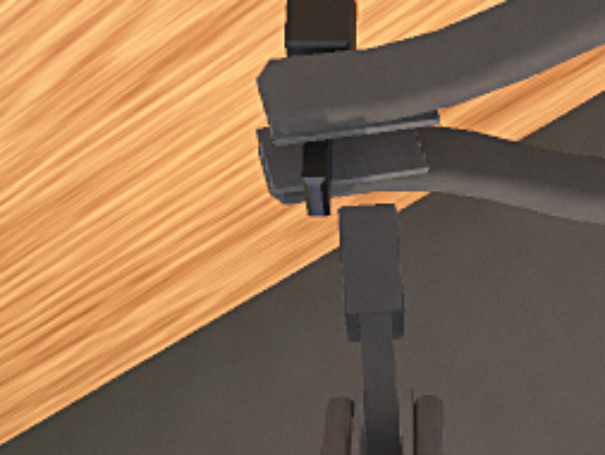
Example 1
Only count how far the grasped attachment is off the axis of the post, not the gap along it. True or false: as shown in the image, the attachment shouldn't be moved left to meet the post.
False
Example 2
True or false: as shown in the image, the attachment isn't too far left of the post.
True
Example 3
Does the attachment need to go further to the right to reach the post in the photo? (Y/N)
N
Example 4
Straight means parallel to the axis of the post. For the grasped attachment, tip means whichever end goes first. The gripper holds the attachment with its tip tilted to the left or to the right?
The tip is tilted to the left.
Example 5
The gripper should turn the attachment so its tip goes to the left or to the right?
So the tip goes to the right.
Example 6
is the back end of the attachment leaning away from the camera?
yes
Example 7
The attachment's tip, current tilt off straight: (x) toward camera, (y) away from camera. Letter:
x
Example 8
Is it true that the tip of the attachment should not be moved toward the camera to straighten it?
Yes
